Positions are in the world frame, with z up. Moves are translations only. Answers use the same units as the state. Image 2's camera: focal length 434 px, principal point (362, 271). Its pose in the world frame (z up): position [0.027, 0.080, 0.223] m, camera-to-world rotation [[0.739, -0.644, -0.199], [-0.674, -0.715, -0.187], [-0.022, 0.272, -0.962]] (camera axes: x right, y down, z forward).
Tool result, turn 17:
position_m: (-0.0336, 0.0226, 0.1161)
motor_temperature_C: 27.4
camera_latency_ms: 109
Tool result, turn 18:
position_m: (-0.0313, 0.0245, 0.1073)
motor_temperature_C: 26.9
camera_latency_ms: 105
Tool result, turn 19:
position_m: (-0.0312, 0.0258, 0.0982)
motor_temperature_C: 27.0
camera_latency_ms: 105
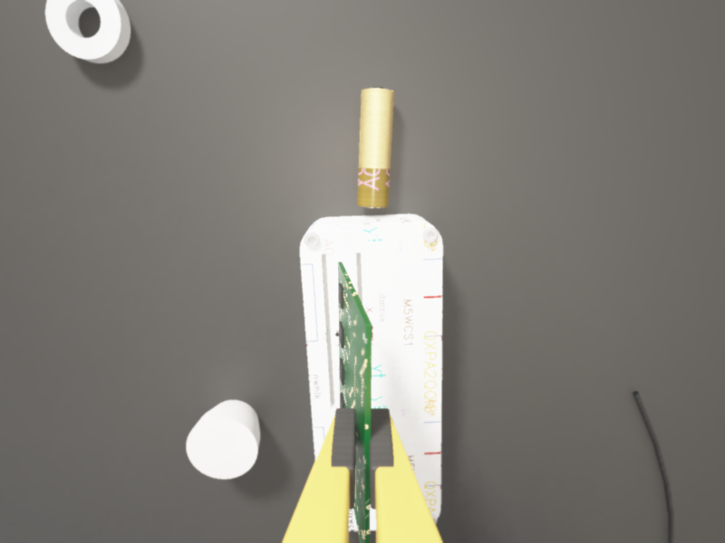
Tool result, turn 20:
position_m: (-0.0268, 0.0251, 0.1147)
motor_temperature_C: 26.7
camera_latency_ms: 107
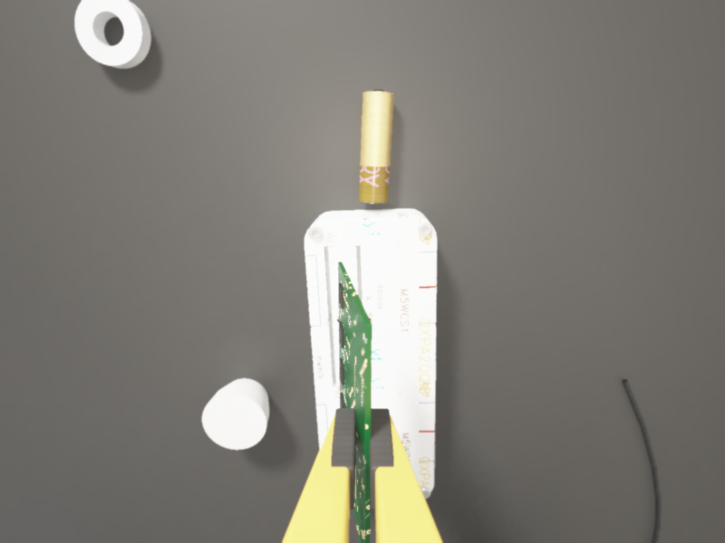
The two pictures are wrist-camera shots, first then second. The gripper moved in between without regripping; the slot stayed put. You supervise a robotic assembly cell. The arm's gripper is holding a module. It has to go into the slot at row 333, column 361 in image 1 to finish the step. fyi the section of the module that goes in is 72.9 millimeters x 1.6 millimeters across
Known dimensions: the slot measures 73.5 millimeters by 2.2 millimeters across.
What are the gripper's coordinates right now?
(-0.0268, 0.0251, 0.1147)
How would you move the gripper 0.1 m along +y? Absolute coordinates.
(-0.0268, 0.1251, 0.1147)
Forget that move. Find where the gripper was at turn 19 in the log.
(-0.0312, 0.0258, 0.0982)
